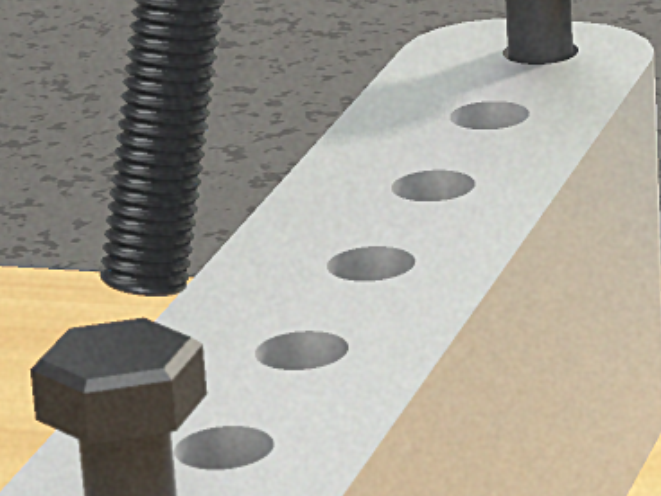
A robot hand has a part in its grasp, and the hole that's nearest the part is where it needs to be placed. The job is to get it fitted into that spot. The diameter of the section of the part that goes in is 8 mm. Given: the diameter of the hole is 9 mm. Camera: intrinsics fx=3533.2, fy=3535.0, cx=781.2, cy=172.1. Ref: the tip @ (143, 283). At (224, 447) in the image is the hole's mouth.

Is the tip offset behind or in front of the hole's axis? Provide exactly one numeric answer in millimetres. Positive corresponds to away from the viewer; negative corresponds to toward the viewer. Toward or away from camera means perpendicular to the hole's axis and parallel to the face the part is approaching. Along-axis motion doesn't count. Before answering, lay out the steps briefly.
Tip at (143, 283), hole at (224, 447)
Gap along the axis ≈ 15.9 mm
Pushed straight in, it lands at (158, 442)
Its miss has a component of 11.2 px away from the viewer
Scale that way ≈ 4.77 px/mm
Offset = 11.2 / 4.77 = 2.3 mm
=> 2.3
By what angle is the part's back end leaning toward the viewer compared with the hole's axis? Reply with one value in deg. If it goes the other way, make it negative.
-5
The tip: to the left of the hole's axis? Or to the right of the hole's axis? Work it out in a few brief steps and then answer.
Tip at (143, 283), hole at (224, 447)
Gap along the axis ≈ 15.9 mm
Pushed straight in, it lands at (158, 442)
Its miss has a component of 65.2 px to the left
Scale that way ≈ 11.13 px/mm
Offset = 65.2 / 11.13 = 5.9 mm
=> left
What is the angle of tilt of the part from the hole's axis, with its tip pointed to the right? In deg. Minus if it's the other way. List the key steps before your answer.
Tip at (143, 283)
20 mm back along its center line: (170, 68)
If it were straight, that would be at (123, 74)
The difference has a component of 46.6 px to the right
At about 11.55 px/mm, that's 46.6 / 11.55 = 4.0 mm
Its back end leans asin(4.0 / 20) = 12° that way, so its tip points to the left
=> -12
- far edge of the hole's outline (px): (221, 426)
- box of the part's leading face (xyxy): [100, 270, 186, 297]
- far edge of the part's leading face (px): (141, 270)
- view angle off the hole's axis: 64°
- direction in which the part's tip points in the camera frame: [-0.16, 0.95, 0.25]
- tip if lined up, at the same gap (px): (210, 287)
